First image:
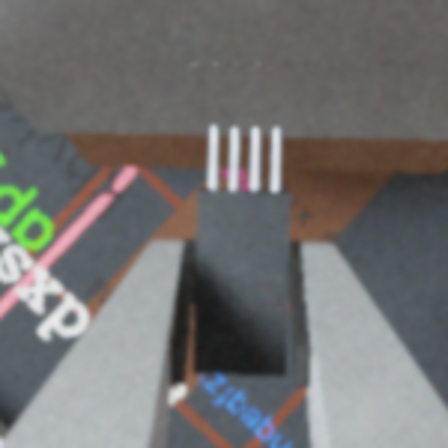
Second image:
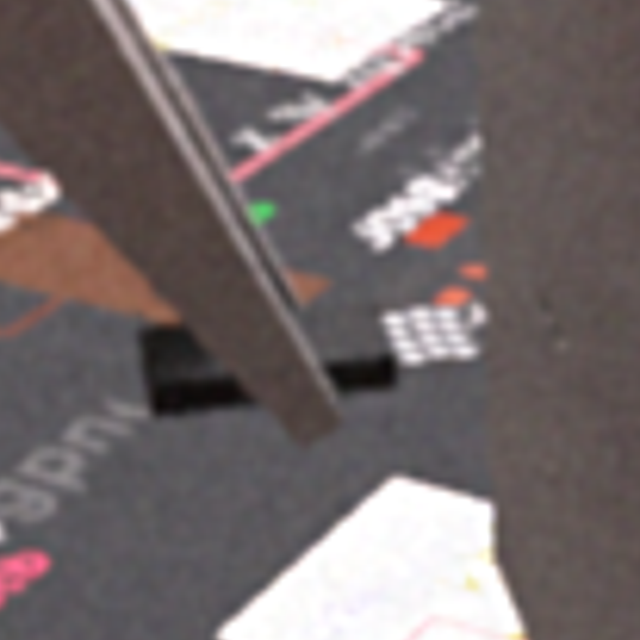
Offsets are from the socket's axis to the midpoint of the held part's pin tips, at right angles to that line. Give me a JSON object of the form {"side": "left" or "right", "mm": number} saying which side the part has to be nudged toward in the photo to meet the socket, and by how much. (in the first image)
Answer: {"side": "left", "mm": 3.0}

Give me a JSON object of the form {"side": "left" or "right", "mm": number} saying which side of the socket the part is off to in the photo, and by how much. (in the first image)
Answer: {"side": "right", "mm": 3.0}

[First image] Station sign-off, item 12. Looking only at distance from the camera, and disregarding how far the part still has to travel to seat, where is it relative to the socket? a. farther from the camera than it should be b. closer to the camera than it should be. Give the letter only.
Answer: b

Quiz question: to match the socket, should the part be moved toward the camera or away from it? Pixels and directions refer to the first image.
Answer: Away from it

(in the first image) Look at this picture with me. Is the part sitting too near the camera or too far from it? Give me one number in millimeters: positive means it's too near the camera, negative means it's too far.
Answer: +1.4 mm
